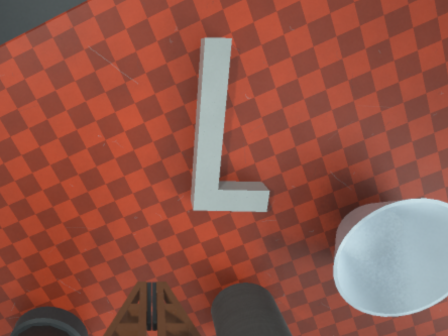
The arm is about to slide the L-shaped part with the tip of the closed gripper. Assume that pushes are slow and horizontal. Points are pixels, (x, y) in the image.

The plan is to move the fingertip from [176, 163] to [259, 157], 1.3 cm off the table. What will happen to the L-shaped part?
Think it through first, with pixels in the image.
In the image, it goes mostly right.
The center of mass is at [216, 145].
The push's line passes below the center of mass.
Pushing right, below the center of mass, turns it counterclockwise.
Answer: It slides, and turns counterclockwise by about 40° (seen from above).
